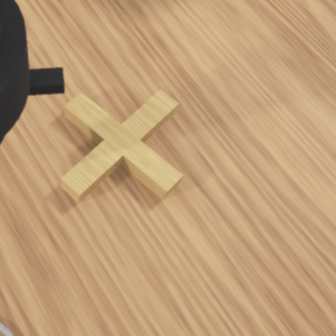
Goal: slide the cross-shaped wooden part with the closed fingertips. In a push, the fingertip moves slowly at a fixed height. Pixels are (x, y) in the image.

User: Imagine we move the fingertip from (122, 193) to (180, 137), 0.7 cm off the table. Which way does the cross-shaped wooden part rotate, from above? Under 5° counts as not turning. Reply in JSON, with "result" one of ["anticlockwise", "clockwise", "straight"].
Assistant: {"result": "anticlockwise"}
